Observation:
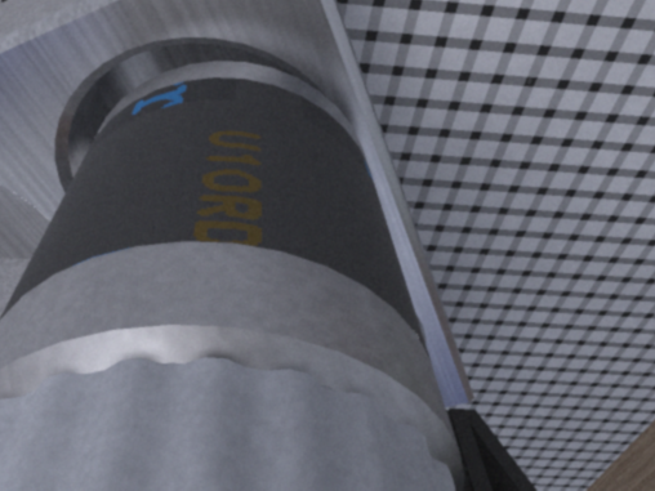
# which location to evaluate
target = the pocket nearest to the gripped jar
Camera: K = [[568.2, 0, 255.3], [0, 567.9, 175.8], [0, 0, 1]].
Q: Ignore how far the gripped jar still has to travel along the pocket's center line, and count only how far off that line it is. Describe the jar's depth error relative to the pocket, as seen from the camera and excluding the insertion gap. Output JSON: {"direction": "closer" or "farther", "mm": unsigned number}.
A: {"direction": "closer", "mm": 0.7}
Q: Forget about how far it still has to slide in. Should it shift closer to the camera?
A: No
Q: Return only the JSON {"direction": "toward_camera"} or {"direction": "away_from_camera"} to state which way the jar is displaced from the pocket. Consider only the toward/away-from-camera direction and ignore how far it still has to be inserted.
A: {"direction": "toward_camera"}
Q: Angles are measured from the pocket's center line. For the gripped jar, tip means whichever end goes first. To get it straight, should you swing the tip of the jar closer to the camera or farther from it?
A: closer
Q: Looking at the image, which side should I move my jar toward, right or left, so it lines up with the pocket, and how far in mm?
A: Left, 5.1 mm
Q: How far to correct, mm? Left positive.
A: 5.1 mm
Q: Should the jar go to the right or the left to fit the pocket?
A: It should go to the left.
